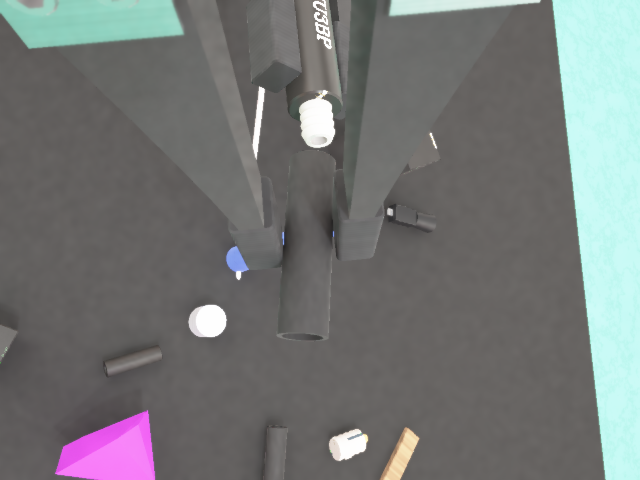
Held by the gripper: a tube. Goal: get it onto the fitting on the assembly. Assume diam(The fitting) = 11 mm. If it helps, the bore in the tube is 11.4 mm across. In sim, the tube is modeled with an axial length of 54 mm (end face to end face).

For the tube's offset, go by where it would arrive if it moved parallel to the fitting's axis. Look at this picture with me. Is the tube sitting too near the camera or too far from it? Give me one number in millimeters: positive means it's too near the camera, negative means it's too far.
+6 mm
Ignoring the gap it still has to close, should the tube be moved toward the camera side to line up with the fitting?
No
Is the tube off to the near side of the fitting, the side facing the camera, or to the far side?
near
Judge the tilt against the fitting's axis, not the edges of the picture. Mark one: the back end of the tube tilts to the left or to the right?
left
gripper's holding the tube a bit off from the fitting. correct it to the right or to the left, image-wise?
to the right
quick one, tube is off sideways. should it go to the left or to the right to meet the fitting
to the right
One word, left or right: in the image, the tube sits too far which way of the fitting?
left
